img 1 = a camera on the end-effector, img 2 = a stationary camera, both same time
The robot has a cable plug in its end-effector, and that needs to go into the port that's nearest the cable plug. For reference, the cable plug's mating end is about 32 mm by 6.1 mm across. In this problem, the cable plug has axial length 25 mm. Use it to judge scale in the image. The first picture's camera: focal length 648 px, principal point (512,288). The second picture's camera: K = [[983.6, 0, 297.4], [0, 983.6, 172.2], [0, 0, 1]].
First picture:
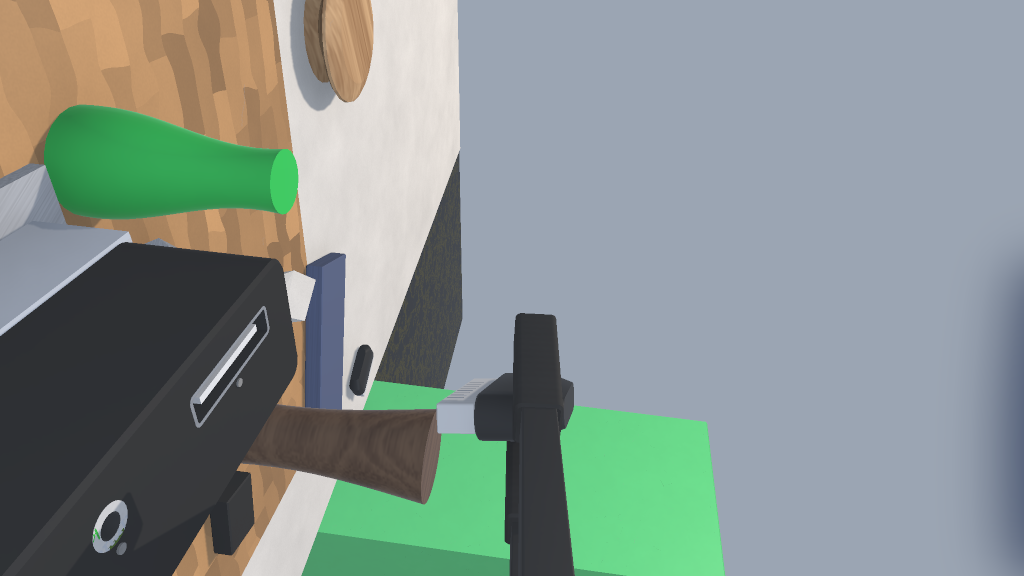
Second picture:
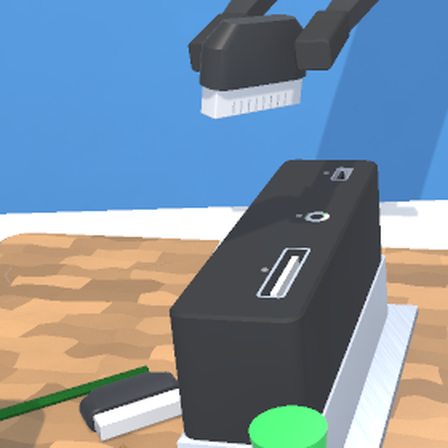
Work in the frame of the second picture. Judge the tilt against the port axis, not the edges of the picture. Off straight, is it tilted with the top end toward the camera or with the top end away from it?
Top toward
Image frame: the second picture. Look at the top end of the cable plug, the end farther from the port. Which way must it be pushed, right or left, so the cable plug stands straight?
Left
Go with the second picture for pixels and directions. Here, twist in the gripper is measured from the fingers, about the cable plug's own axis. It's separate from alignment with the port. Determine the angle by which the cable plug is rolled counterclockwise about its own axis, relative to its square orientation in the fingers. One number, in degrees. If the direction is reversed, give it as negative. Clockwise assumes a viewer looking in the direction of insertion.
-31.5
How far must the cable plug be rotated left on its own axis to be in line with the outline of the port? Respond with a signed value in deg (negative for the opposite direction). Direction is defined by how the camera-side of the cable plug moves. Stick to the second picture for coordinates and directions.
-31.6
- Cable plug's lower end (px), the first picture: (457,403)
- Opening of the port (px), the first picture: (233,361)
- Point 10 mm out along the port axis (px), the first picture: (277,367)
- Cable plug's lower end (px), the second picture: (251,108)
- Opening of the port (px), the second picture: (284,271)
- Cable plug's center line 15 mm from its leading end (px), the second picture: (256,55)
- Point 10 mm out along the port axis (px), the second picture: (282,240)
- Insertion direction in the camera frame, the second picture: [0.07, 0.94, 0.33]
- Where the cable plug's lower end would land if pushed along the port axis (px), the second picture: (266,272)
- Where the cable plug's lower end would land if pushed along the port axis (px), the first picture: (241,375)
